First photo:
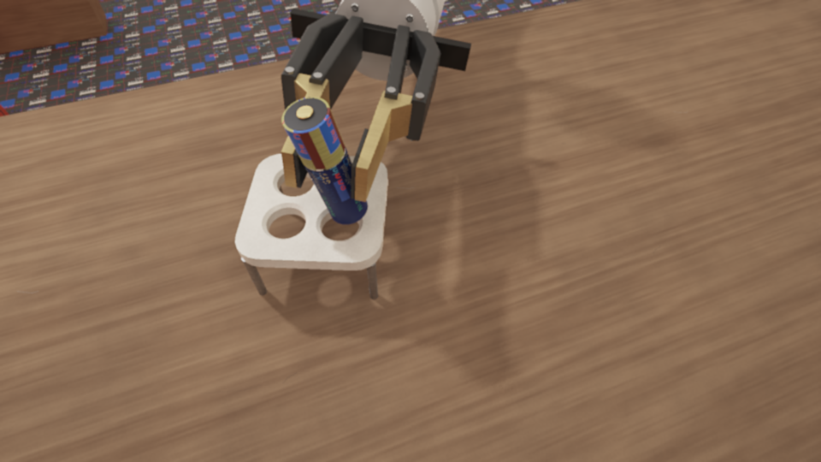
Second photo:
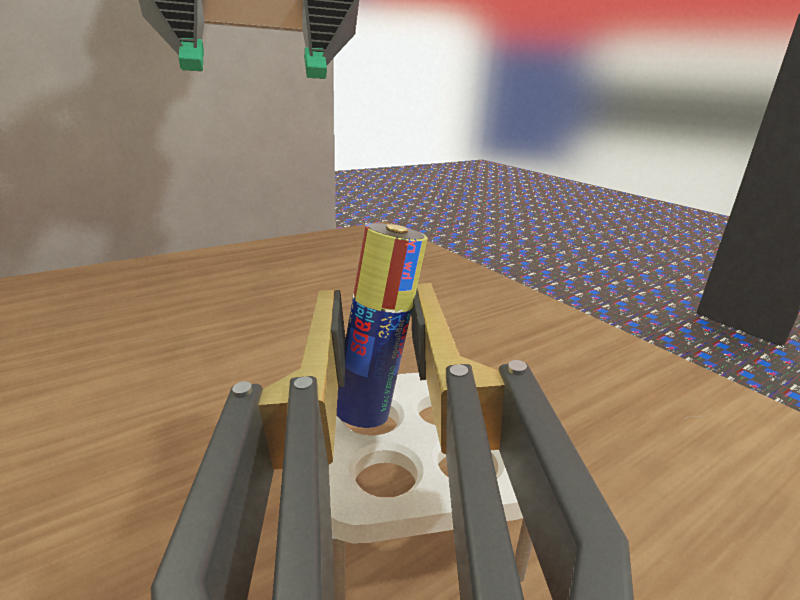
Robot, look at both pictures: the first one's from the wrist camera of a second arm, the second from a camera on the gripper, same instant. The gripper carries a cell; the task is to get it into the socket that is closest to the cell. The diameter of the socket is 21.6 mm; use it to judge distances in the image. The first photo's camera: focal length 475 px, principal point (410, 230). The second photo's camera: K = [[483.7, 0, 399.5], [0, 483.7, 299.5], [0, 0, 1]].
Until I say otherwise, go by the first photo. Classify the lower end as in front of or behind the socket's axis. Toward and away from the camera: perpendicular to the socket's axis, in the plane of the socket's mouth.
Behind
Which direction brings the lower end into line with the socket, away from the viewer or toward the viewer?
Toward
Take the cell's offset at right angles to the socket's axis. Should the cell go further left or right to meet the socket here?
left
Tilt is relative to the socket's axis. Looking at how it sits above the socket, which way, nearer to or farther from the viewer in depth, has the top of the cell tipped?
Toward the viewer
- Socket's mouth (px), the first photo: (339, 222)
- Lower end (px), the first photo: (349, 208)
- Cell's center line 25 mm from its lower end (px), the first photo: (336, 180)
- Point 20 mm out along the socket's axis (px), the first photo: (335, 199)
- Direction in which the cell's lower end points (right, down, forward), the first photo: [0.15, 0.53, 0.83]
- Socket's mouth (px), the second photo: (372, 413)
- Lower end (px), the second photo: (361, 411)
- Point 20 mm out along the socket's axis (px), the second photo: (373, 370)
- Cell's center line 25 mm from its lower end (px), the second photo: (372, 352)
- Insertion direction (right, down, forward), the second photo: [-0.05, 0.90, 0.42]
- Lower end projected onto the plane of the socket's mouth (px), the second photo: (360, 423)
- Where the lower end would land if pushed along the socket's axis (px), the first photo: (350, 215)
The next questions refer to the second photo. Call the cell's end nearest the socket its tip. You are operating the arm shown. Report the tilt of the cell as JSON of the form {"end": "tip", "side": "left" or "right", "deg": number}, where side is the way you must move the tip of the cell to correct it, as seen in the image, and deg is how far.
{"end": "tip", "side": "right", "deg": 9}
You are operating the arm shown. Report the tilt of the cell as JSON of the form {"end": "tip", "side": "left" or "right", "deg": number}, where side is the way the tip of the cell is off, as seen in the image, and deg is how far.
{"end": "tip", "side": "left", "deg": 9}
